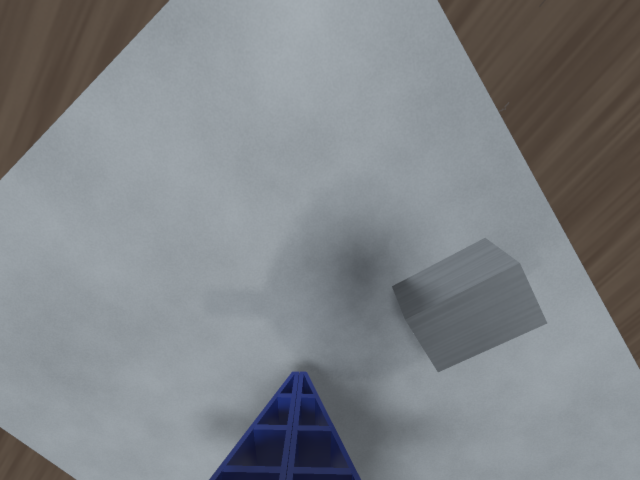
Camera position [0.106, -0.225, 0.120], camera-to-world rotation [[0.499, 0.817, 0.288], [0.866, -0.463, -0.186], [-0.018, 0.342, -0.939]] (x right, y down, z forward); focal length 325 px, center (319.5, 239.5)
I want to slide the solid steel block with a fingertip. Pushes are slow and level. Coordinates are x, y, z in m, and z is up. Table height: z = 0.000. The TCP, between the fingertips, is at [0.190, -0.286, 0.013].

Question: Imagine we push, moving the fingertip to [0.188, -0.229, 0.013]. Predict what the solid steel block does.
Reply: It slides along with almost no turn.
